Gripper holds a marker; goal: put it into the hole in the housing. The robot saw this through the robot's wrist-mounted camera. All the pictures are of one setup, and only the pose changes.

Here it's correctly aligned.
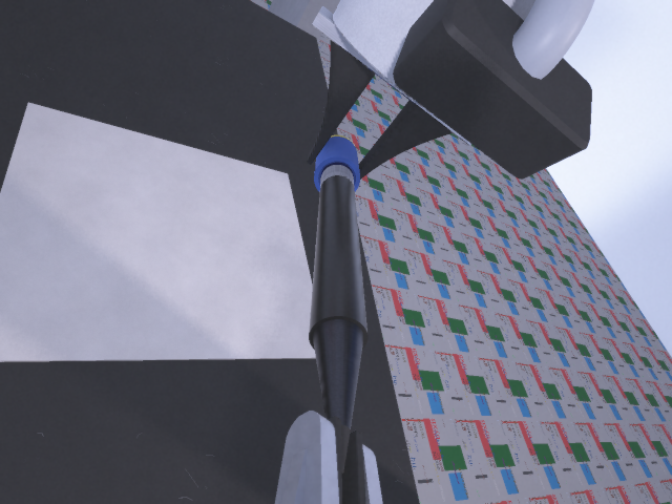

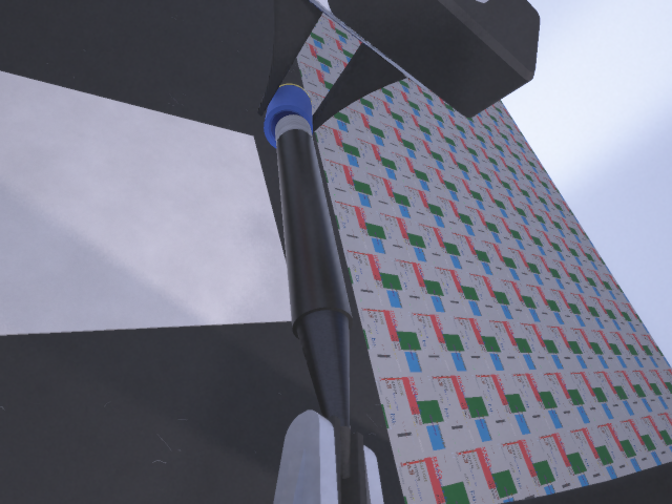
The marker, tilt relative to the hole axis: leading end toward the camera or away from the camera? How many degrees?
Toward, 6°

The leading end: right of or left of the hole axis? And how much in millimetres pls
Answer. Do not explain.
Right, 2 mm

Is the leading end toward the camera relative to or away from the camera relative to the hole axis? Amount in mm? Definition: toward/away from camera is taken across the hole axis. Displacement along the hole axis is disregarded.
Toward, 3 mm

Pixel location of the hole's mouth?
(288, 129)

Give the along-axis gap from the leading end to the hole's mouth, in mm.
7 mm

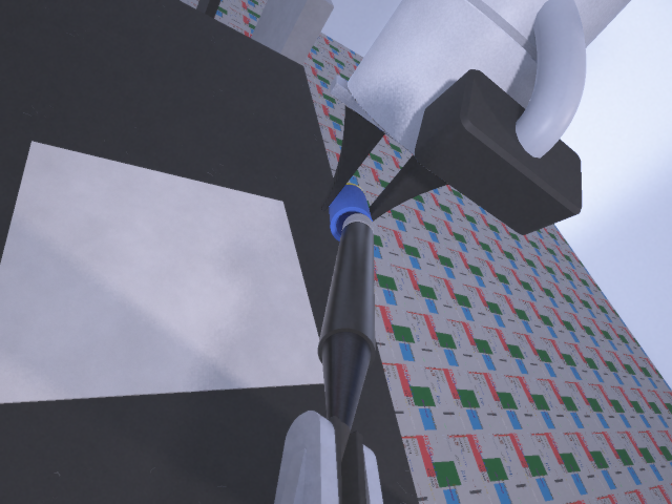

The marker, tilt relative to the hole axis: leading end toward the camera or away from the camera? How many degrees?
Away, 10°

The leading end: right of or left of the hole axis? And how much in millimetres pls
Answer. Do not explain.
Right, 3 mm

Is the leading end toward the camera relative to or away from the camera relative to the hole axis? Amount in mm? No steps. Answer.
Toward, 2 mm

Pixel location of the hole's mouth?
(351, 226)

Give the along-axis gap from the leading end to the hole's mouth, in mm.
6 mm

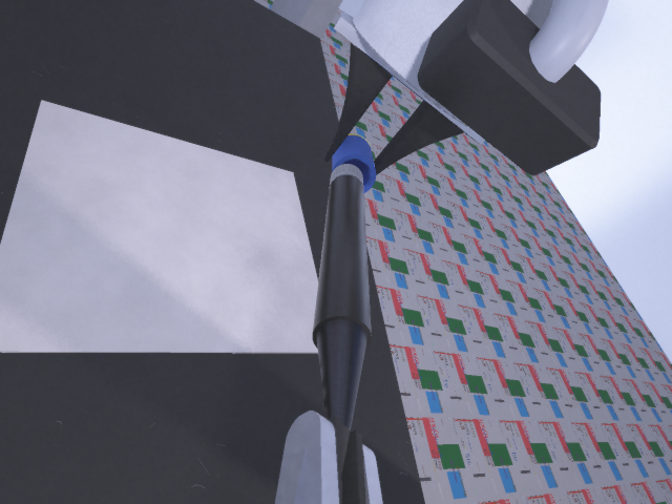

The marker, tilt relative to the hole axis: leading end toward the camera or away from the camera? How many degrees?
0°

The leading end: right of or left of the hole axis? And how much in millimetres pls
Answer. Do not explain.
Left, 4 mm

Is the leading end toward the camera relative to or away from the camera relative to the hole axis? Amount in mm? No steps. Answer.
Toward, 3 mm

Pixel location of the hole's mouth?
(354, 175)

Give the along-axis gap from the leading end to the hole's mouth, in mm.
9 mm

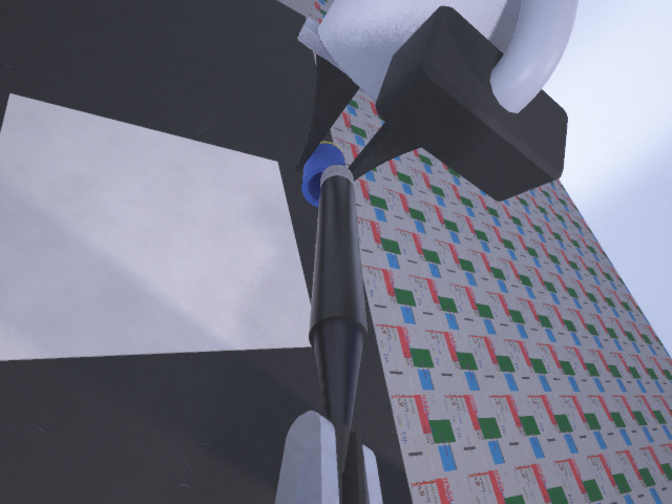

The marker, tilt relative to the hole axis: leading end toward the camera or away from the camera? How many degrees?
Away, 3°

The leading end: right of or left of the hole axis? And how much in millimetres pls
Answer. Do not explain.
Right, 6 mm

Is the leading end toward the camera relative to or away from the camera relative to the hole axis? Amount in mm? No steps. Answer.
Toward, 5 mm

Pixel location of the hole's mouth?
(324, 188)

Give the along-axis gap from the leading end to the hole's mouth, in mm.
1 mm
